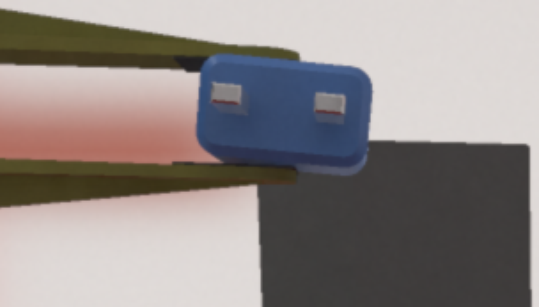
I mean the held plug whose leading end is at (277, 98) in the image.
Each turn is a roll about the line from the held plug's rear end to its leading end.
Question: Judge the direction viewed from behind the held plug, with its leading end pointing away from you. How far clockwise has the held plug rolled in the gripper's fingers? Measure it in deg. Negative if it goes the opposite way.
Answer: -4
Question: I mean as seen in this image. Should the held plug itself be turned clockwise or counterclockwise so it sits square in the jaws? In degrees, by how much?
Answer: Counterclockwise, 4°
